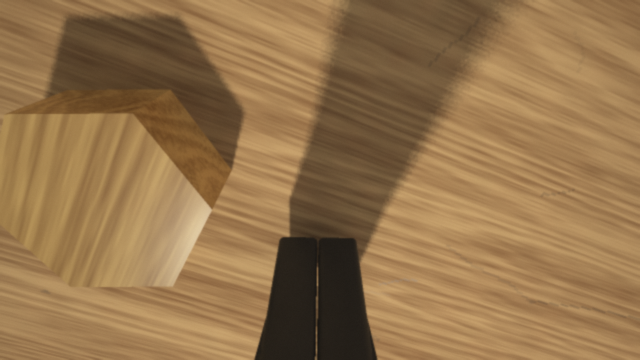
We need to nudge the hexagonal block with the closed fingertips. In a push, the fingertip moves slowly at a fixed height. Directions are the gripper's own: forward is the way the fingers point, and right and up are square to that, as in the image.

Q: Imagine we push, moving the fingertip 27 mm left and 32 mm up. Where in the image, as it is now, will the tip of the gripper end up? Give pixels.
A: (182, 142)

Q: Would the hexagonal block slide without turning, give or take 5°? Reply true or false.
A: false
